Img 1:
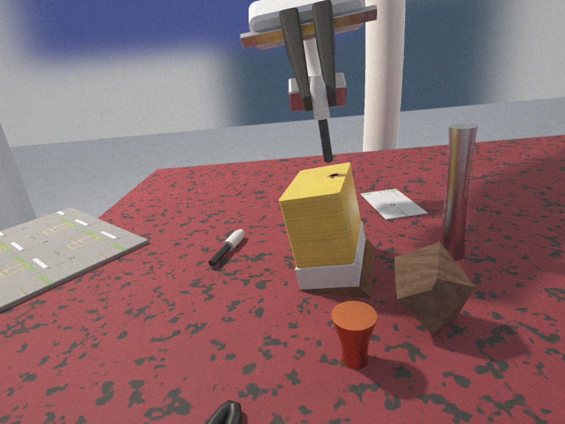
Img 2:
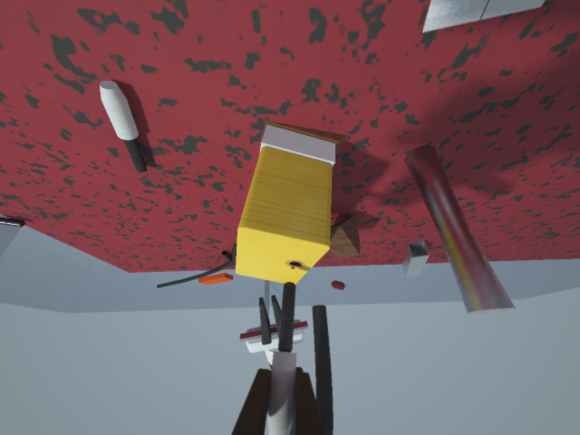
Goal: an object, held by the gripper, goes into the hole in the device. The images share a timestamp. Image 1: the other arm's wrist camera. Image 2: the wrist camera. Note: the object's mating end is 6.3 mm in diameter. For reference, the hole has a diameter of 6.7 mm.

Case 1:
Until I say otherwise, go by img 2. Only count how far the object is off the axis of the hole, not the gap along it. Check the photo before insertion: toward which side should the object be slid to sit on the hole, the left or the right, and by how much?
The right, 2 mm

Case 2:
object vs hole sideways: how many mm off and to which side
2 mm, left

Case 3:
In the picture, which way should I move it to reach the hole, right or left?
right

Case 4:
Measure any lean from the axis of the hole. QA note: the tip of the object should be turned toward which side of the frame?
Right
